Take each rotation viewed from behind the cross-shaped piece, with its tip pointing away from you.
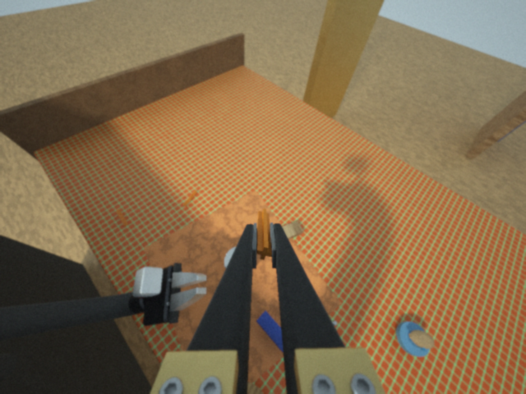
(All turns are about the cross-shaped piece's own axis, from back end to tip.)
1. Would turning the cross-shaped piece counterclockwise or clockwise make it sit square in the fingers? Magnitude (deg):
Counterclockwise, 17°
